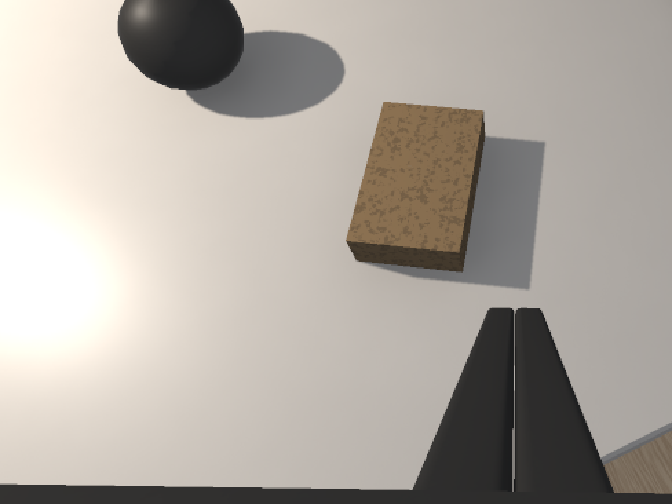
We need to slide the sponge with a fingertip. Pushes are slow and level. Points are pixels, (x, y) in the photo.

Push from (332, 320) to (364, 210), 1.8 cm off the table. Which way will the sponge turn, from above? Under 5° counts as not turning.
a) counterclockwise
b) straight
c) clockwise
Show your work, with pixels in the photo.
In the photo, it goes mostly up.
The center of mass is at (421, 183). Projected to the push's height, it's at (420, 178).
The push's line passes left of the center of mass.
Pushing up, left of the center of mass, turns it clockwise.
Answer: c
